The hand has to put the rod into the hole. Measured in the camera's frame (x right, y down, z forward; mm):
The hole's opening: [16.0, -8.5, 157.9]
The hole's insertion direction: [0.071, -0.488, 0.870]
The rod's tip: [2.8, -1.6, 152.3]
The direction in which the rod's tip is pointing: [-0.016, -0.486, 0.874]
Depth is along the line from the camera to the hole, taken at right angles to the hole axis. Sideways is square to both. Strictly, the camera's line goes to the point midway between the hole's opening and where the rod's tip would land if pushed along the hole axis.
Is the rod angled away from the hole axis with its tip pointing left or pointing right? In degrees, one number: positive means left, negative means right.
5

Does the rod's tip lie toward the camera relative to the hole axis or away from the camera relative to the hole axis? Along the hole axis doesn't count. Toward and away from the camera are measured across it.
Away

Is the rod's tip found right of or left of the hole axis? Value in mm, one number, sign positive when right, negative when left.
-12.5
